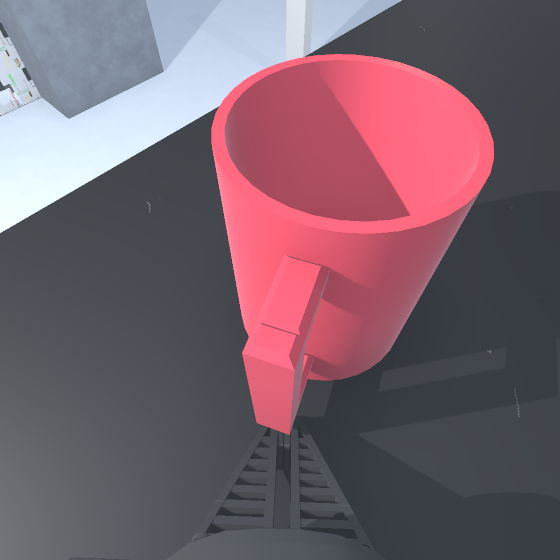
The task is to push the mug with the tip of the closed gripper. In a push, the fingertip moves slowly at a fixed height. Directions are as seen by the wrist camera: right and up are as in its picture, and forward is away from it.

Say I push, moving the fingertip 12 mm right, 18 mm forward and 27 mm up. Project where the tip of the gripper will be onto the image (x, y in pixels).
(311, 349)

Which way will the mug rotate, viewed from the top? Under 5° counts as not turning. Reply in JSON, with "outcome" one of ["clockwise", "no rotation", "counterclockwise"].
{"outcome": "no rotation"}

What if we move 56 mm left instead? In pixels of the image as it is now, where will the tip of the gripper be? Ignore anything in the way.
(137, 427)

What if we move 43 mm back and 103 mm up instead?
(286, 107)
